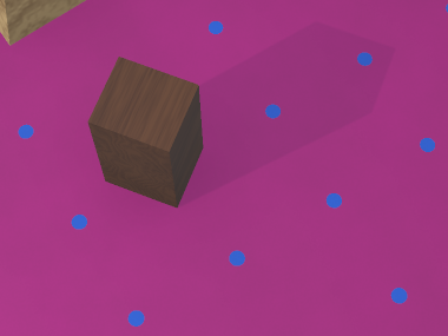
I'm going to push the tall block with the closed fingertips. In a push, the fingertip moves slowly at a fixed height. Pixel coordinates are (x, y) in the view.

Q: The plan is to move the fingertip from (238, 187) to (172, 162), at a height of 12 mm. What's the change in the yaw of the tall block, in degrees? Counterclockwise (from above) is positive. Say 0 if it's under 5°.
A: 0
